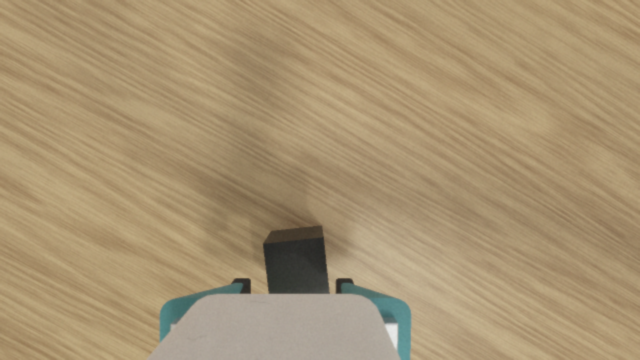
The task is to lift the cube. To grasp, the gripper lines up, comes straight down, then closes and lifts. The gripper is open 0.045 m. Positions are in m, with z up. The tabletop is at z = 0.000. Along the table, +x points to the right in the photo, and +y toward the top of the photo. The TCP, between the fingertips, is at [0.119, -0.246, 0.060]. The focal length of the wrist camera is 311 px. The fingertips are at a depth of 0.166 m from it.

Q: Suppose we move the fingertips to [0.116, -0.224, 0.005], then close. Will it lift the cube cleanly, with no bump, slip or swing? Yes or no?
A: Yes
